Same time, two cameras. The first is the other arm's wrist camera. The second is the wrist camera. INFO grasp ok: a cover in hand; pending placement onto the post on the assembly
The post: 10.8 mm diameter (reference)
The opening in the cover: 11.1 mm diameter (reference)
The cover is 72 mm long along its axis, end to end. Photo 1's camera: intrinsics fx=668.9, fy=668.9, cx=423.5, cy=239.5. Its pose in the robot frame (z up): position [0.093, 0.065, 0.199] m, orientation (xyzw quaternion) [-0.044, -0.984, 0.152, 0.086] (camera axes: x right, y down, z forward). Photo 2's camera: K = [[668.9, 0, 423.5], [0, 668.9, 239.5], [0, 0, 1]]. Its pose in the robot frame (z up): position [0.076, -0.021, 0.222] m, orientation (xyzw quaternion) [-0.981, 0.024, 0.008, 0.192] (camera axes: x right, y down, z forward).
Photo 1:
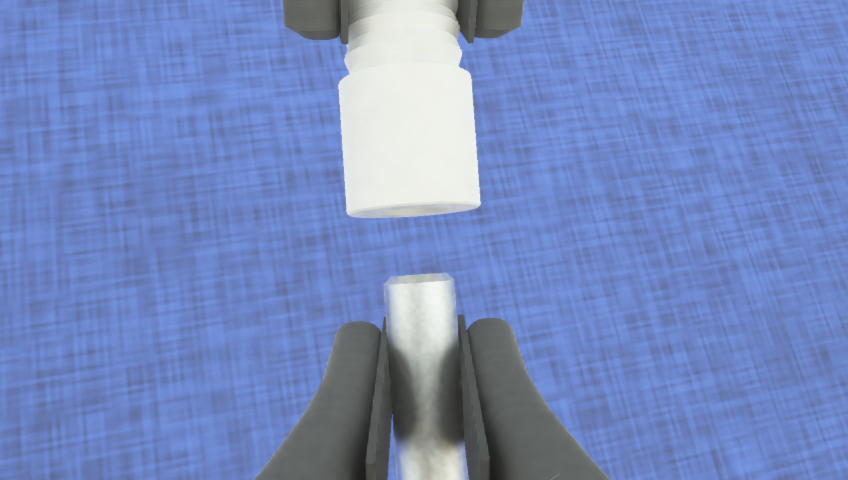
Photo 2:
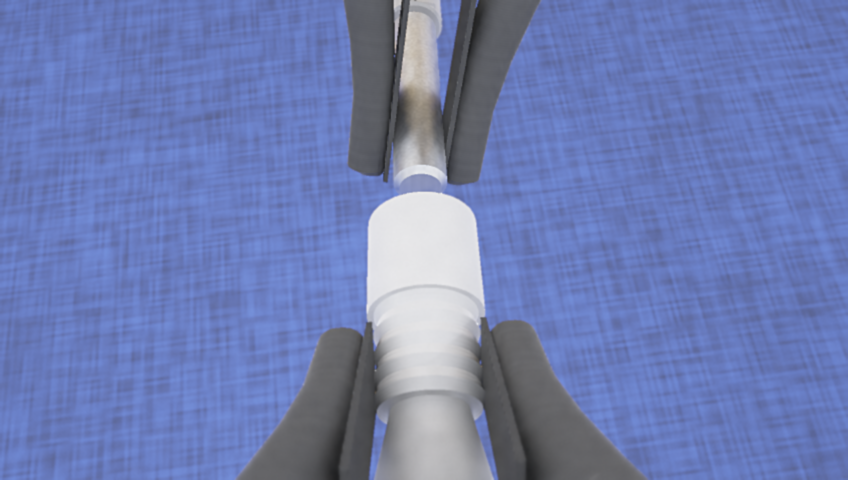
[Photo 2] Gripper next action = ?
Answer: It's lined up and straight, so push it straight on.
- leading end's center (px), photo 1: (413, 211)
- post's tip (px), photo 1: (418, 274)
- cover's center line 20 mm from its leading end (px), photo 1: (405, 83)
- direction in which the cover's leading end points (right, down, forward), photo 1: [0.07, 1.00, -0.04]
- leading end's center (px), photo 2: (422, 226)
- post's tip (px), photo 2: (420, 187)
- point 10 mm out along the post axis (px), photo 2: (422, 227)
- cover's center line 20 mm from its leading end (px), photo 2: (426, 316)
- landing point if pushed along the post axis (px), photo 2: (420, 187)
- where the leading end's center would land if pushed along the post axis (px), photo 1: (418, 274)
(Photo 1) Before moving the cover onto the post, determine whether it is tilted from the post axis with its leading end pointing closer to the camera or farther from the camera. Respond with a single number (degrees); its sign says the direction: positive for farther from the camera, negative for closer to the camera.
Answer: 0
